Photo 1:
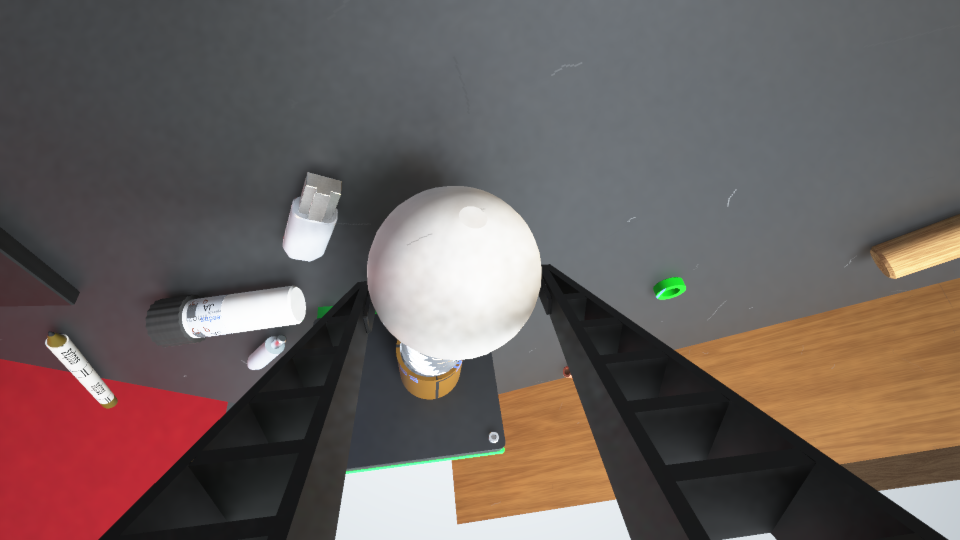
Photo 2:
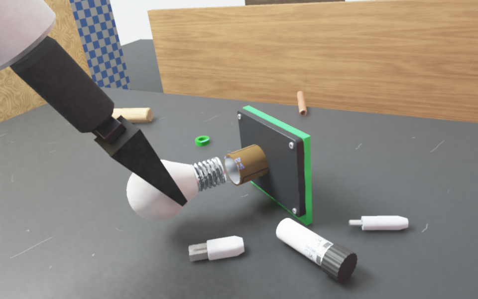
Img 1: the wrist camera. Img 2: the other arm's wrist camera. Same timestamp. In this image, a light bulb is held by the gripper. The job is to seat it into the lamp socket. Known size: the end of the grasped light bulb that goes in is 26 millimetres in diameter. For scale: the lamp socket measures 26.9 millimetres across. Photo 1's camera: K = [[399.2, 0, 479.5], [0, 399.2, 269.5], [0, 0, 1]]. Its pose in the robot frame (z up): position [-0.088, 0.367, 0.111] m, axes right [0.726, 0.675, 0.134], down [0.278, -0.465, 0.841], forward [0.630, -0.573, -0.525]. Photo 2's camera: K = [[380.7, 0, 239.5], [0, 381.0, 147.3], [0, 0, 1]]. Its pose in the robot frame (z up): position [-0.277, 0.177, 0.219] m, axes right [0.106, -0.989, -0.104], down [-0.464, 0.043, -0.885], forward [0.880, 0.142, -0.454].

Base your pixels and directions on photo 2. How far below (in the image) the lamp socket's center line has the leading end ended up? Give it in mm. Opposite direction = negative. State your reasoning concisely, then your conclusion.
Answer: Leading end at (220, 170), lamp socket at (232, 170)
Gap along the axis ≈ 11.1 mm
Pushed straight in, it lands at (231, 166)
Its miss has a component of 4.1 px up in the image
Scale that way ≈ 1.1 px/mm
Offset = 4.1 / 1.1 = 3.7 mm
Answer: -3.7
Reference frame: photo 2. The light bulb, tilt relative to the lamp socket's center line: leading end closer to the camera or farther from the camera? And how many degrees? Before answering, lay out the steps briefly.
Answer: If it were straight, the light bulb would be seen about 69° from end-on
It's seen about 76° from end-on
Its back end leans 76 - 69 = 7° farther from the camera, so its leading end points closer to the camera
Answer: 7° closer
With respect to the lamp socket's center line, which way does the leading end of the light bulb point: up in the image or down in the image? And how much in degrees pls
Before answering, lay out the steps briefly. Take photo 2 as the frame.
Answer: Leading end at (220, 170)
50 mm back along its center line: (166, 187)
If it were straight, that would be at (168, 190)
The difference has a component of 3.4 px up in the image
At about 1.18 px/mm, that's 3.4 / 1.18 = 2.9 mm
Its back end leans asin(2.9 / 50) = 3° that way, so its leading end points down in the image
Answer: 3° down
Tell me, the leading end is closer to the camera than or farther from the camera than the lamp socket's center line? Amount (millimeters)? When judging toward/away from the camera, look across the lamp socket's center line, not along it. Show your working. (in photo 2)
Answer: Photo 2: leading end at (220, 170), lamp socket at (232, 170)
Photo 1: leading end at (431, 347), lamp socket at (430, 347)
Let g be the gap along the axis, d the offset away from photo 2's camera, and s the offset downward in photo 2
s ≈ -3.7 mm
In photo 2 it looks 9.4 mm out along the axis: 0.93 g + 0.38 d = 9.4
In photo 1 it looks 0.3 mm across the axis (right is positive): 0.8 d - 0.6 s = 0.3
Solving: g = 11.1 mm, d = -2.4 mm
Answer: 2.4 mm closer
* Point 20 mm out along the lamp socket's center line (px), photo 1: (430, 328)
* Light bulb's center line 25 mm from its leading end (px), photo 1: (440, 320)
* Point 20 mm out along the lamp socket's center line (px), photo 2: (212, 177)
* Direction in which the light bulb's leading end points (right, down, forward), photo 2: [0.91, -0.28, 0.31]
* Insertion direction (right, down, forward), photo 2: [0.85, -0.31, 0.41]
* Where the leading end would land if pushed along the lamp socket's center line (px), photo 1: (431, 356)
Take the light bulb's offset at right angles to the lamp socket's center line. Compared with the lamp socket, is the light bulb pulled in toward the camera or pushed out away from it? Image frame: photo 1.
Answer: Pulled in
